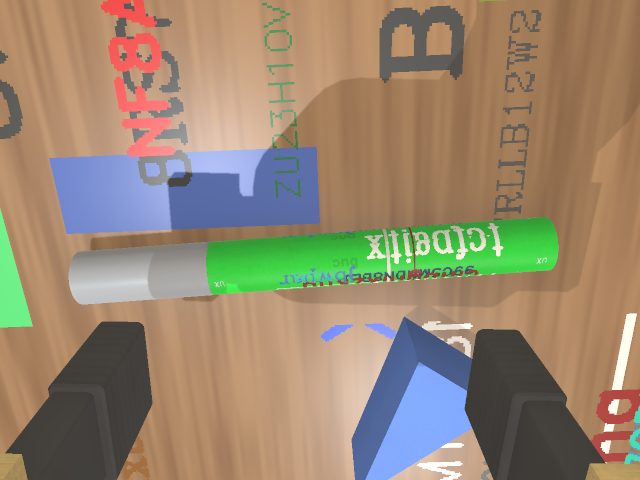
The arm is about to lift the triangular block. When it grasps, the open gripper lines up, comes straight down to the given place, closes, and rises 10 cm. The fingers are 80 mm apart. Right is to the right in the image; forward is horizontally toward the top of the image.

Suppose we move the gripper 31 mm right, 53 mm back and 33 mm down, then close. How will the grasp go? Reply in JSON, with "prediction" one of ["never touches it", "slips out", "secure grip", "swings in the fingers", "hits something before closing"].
{"prediction": "secure grip"}
